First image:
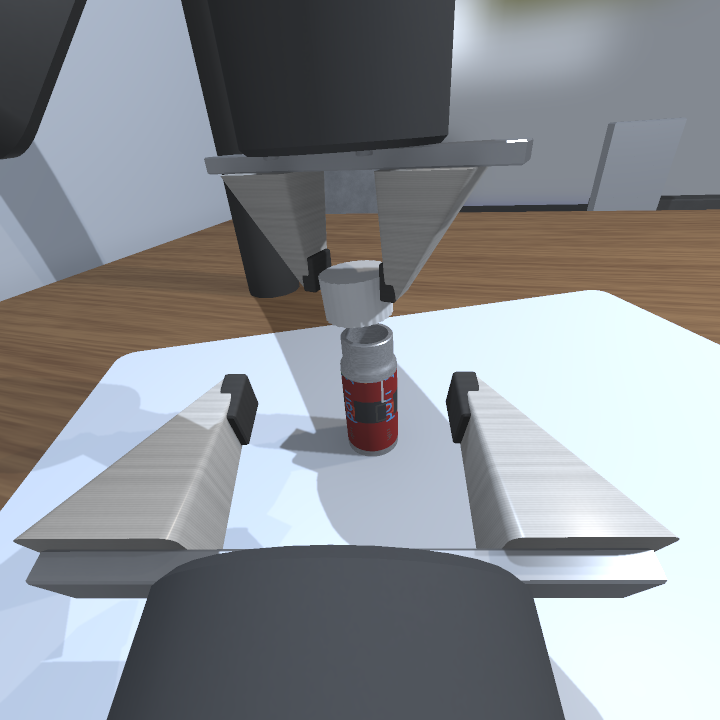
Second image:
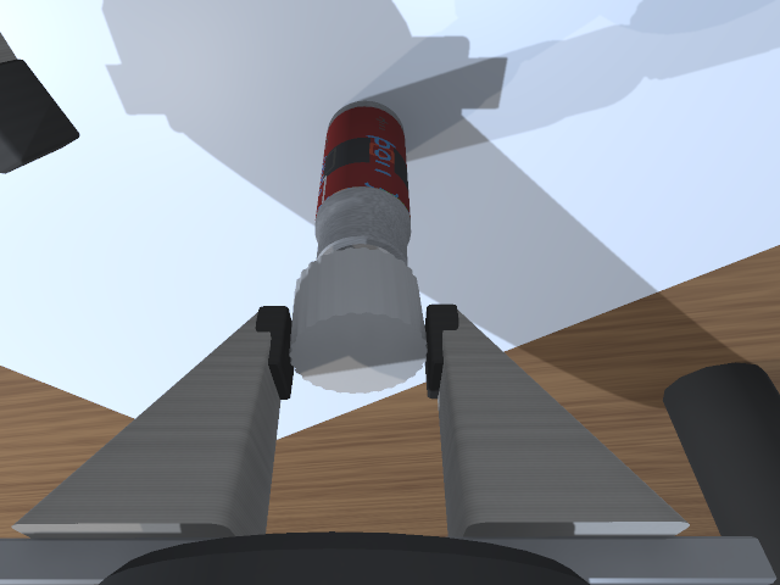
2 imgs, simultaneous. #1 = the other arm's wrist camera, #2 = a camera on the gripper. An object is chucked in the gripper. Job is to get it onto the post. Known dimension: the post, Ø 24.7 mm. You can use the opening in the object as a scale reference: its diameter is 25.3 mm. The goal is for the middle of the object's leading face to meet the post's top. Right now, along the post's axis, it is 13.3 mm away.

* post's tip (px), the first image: (366, 333)
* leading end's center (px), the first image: (359, 312)
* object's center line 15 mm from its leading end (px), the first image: (354, 279)
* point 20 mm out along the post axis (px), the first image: (364, 292)
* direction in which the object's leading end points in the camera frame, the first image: [0.12, 0.84, 0.52]
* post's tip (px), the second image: (361, 271)
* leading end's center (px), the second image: (357, 293)
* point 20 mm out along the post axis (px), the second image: (360, 332)
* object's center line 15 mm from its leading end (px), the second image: (358, 344)
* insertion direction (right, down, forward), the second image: [0.00, -0.75, 0.66]
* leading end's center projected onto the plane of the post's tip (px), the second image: (358, 254)
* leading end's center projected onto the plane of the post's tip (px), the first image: (361, 339)
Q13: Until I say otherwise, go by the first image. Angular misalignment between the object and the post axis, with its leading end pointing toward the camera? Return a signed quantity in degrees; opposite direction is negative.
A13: 0
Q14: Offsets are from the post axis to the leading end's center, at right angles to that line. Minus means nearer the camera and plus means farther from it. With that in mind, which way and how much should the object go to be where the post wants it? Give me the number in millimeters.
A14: +5.9 mm
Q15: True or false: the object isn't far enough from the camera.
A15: True
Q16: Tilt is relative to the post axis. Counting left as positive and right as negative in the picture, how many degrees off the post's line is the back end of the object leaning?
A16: 4°
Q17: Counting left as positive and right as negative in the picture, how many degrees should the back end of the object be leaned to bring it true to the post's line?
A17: -4°
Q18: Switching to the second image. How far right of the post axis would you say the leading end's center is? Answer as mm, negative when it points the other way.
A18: -1.0
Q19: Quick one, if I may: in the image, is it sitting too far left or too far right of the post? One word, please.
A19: left
